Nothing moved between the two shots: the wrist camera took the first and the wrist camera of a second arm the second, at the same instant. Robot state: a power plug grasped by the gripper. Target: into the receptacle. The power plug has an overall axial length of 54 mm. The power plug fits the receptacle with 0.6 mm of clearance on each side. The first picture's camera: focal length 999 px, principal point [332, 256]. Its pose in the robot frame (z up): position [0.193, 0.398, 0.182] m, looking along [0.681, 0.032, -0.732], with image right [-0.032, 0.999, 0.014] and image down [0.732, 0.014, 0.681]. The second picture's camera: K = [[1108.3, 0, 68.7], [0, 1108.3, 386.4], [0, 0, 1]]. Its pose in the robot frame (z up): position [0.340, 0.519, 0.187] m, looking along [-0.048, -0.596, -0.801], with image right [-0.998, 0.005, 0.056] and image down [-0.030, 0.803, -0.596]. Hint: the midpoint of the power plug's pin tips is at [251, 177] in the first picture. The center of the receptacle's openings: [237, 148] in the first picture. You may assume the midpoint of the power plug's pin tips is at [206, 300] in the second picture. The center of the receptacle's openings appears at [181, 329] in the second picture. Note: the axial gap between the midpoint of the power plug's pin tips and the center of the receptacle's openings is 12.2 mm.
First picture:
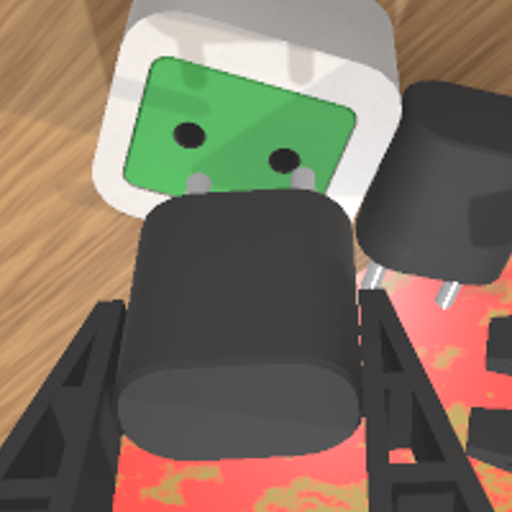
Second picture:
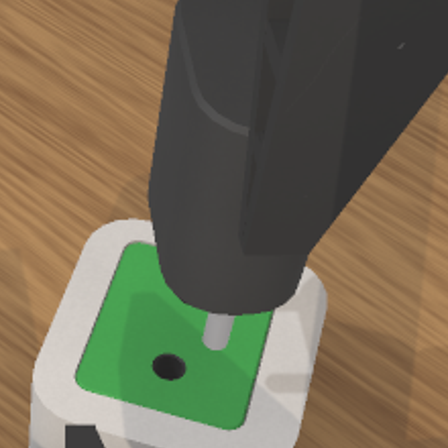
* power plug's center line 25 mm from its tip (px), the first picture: [246, 273]
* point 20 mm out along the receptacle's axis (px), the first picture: [231, 215]
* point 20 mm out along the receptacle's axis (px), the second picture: [197, 256]
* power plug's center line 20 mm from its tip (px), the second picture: [224, 221]
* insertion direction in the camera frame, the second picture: [-0.06, 0.60, 0.80]
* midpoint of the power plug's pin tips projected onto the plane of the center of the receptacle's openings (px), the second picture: [196, 343]
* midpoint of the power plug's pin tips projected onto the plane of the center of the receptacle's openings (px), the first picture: [254, 138]
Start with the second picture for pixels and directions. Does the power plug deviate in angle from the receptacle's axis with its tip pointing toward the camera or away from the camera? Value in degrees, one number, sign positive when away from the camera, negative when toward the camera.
+1
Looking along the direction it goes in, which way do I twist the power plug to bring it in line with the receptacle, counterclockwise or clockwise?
Twist it 22° clockwise.
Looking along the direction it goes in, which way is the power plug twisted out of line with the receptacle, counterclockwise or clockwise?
It's twisted 22° counterclockwise out of line.
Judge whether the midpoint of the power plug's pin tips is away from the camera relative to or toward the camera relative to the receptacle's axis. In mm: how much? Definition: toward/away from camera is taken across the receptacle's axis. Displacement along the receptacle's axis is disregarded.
toward, 2.6 mm
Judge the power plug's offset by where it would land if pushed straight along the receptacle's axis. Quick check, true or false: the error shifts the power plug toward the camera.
True
